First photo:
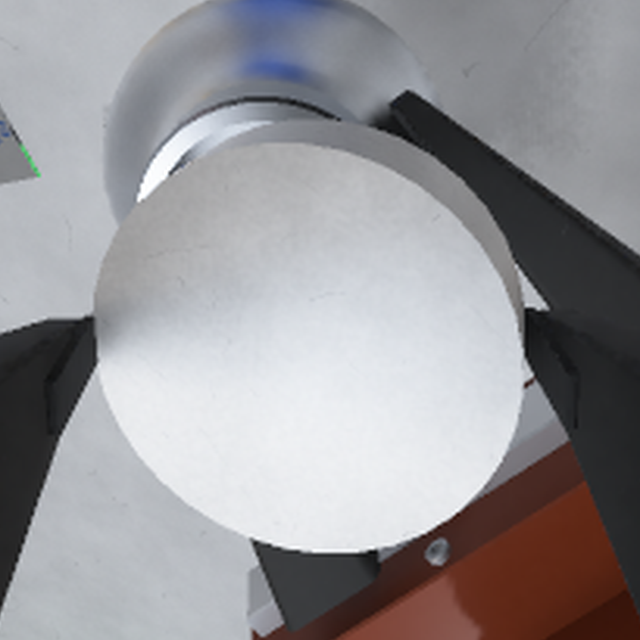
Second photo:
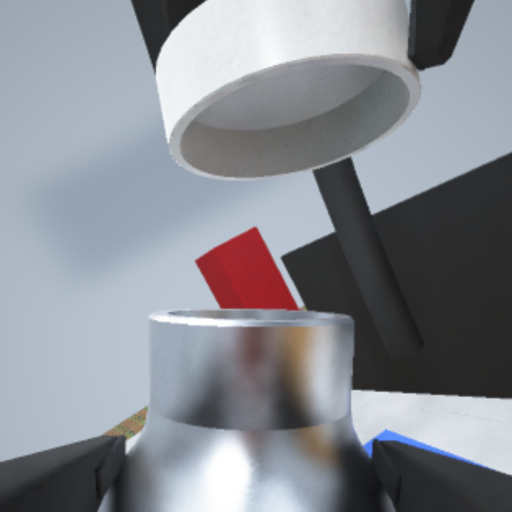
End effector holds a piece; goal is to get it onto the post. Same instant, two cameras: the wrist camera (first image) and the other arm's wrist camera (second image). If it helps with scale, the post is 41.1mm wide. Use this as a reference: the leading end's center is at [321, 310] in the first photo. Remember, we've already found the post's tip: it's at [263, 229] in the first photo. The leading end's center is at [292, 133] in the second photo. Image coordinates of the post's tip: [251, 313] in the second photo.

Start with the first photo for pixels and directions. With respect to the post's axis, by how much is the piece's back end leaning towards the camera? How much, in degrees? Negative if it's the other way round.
-2
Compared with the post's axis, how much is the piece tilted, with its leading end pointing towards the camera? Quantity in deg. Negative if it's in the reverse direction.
2
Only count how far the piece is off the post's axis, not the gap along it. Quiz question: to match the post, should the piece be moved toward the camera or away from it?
Away from it
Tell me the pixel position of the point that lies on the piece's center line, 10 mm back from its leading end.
[300, 347]
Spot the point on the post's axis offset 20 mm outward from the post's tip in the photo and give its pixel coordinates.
[256, 273]
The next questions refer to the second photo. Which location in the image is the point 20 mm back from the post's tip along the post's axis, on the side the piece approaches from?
[253, 212]
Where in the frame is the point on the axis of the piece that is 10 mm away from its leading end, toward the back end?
[282, 79]
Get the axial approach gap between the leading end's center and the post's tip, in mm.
33.5
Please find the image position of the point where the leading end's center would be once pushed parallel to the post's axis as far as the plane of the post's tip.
[287, 315]
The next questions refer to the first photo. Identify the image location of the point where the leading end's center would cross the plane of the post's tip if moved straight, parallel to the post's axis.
[318, 227]
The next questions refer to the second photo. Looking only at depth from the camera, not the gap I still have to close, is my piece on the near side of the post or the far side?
It's on the near side.
